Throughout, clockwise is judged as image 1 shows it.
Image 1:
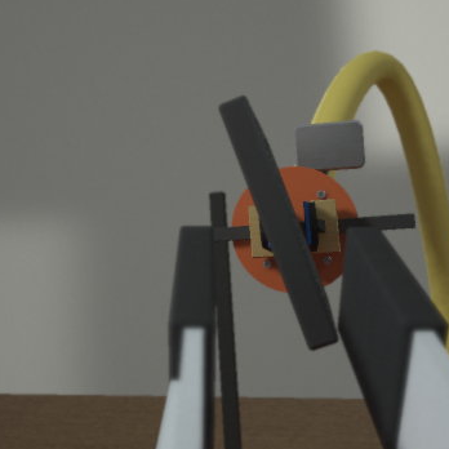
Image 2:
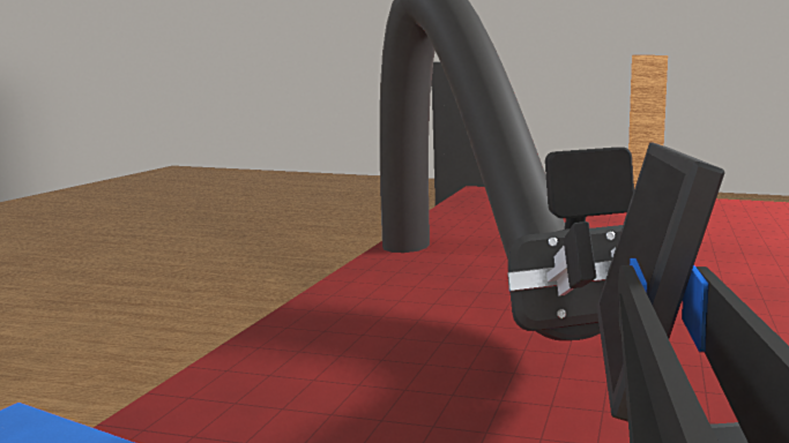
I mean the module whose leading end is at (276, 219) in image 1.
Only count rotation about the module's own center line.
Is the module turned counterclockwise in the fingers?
Yes
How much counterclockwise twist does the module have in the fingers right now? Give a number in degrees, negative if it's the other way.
16
